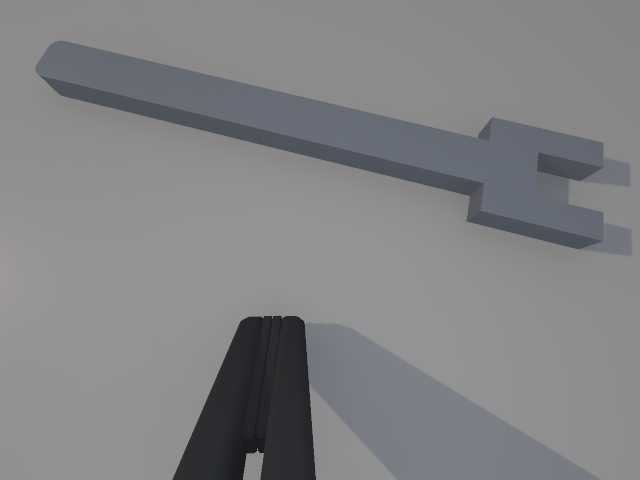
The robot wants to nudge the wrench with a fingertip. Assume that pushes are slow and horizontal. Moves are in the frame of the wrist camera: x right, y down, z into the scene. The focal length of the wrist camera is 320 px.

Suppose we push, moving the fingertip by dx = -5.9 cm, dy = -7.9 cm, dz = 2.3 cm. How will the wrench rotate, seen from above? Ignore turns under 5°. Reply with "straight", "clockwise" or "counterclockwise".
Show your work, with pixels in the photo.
The push goes from (273, 323) to (103, 61).
In the photo, it goes mostly up.
The center of mass is at (333, 134).
The push's line passes left of the center of mass.
Pushing up, left of the center of mass, turns it clockwise.
Answer: clockwise

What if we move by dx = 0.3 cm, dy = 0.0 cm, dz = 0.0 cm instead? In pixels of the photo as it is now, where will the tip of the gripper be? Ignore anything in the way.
(284, 323)

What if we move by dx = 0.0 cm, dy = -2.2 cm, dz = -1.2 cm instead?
(265, 236)

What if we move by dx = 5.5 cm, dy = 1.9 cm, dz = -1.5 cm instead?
(526, 433)
